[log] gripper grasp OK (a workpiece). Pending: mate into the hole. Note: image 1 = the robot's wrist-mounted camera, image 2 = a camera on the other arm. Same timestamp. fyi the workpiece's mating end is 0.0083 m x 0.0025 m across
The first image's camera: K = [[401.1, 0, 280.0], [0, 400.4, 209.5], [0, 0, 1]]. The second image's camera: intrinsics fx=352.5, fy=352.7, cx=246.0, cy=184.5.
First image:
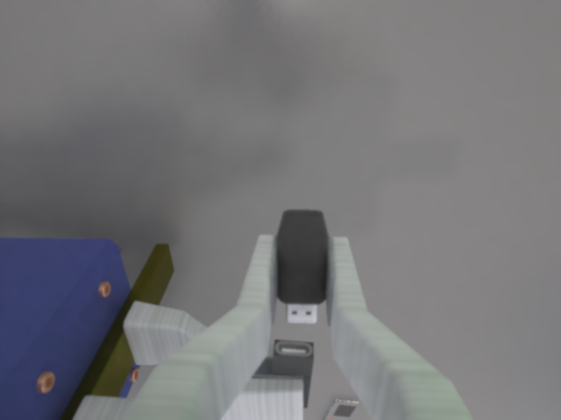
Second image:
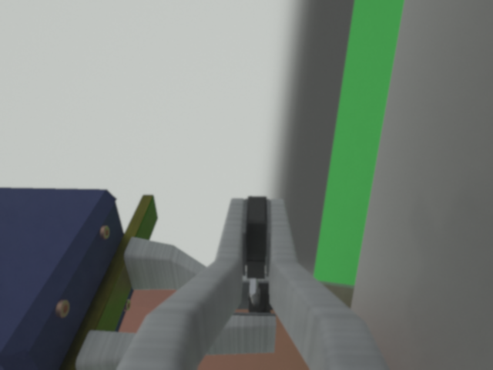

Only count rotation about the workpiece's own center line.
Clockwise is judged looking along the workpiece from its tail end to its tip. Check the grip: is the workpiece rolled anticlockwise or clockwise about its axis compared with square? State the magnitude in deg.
0°
